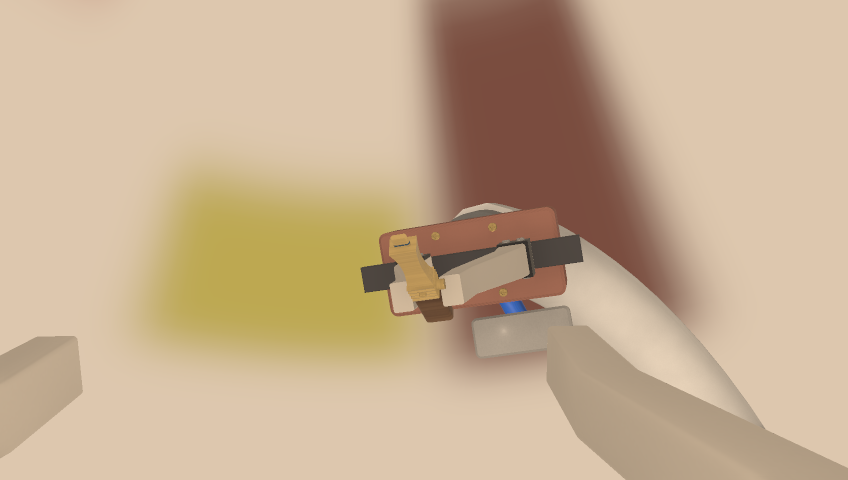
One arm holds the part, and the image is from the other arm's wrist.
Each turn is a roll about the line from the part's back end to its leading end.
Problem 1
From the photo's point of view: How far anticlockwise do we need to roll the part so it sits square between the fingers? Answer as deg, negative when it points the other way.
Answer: 0
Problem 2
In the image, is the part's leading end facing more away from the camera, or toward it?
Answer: Toward
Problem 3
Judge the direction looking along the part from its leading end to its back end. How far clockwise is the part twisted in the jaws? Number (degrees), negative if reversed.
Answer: 0
